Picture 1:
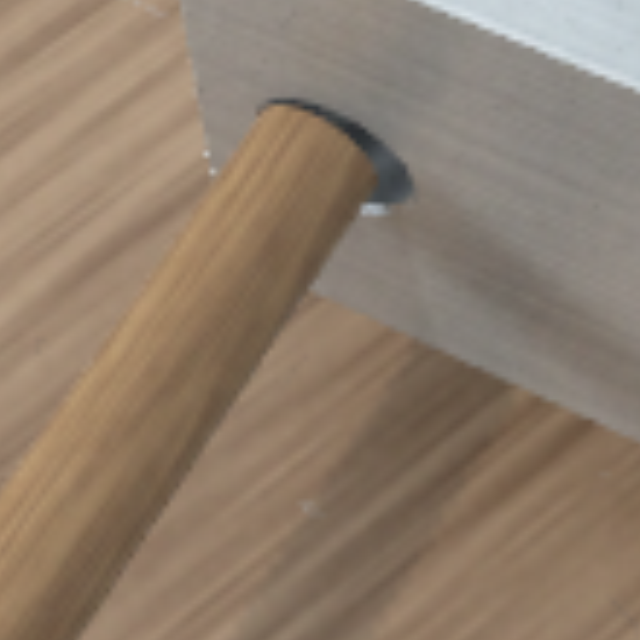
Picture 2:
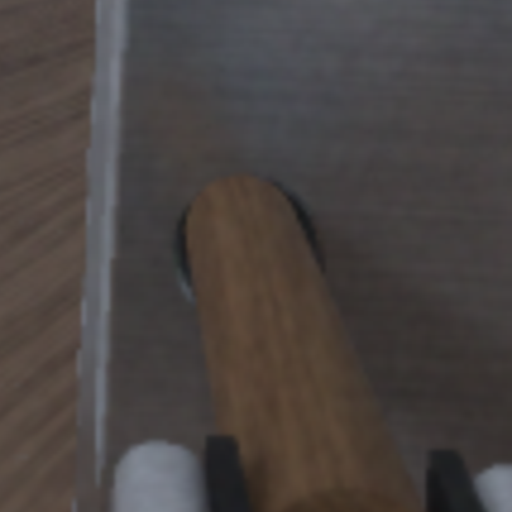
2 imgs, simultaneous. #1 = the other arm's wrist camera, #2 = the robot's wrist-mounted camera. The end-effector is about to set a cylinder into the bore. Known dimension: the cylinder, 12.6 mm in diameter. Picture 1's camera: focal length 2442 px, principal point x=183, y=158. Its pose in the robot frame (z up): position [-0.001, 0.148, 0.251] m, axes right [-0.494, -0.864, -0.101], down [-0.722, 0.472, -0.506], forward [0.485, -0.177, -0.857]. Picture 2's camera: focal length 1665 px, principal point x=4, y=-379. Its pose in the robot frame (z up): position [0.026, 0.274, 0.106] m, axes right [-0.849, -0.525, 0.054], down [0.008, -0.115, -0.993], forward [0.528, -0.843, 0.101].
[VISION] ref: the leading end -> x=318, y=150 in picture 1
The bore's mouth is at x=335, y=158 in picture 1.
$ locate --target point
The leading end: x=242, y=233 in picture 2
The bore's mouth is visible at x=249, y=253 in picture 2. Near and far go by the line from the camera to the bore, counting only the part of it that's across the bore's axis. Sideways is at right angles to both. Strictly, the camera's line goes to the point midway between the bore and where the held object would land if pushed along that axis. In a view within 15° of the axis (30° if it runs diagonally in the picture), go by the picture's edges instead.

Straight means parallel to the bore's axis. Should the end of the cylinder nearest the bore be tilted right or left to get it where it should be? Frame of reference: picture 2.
left

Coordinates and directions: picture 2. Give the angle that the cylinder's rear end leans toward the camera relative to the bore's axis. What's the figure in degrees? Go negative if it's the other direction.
0.8

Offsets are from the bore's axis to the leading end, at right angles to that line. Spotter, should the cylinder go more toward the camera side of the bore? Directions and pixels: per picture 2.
No

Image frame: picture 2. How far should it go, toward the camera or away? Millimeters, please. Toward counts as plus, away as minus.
-2.6 mm
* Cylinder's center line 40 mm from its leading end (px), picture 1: x=79, y=504
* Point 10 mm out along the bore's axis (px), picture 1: x=282, y=242
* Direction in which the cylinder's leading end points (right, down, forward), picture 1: [0.53, -0.76, 0.38]
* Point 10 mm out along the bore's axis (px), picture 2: x=260, y=279
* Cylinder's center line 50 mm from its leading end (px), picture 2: x=289, y=394
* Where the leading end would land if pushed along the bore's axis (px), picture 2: x=240, y=230
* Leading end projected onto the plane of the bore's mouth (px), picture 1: x=324, y=140

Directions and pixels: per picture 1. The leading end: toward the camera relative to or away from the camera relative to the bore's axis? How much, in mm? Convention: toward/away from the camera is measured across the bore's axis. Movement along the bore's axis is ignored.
Toward, 2.0 mm

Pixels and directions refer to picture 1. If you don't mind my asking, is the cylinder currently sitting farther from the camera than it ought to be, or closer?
closer
